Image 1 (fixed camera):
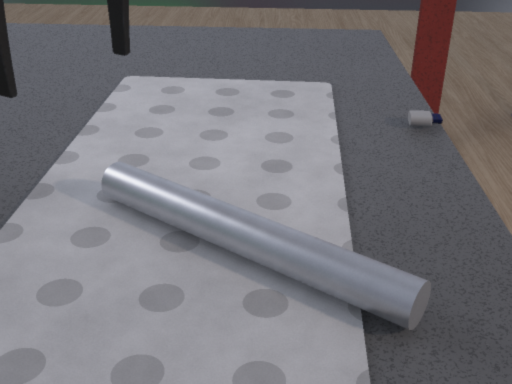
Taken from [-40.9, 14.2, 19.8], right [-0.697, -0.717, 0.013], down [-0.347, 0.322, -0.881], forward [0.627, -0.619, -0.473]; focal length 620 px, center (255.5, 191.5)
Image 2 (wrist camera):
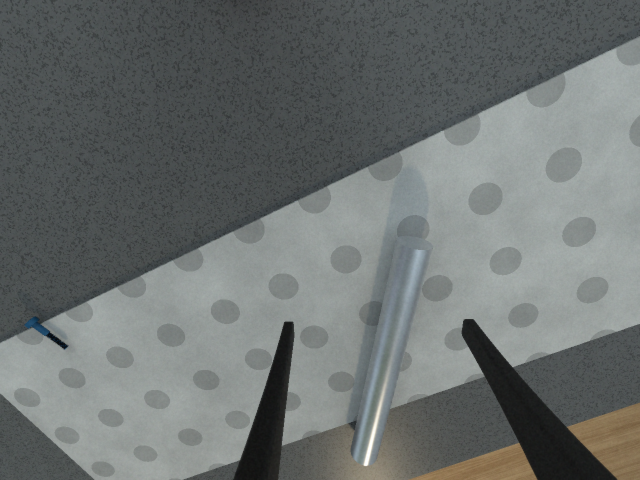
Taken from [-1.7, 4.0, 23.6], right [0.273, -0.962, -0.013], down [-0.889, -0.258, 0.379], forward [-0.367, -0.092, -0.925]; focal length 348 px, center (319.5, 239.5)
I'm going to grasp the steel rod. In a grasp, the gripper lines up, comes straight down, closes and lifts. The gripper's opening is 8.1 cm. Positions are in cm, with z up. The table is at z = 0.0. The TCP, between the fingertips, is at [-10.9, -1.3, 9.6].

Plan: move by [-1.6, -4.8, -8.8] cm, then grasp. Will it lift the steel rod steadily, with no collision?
No.

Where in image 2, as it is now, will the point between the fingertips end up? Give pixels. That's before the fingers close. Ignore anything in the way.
[414, 288]

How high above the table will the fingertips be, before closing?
0.8 cm
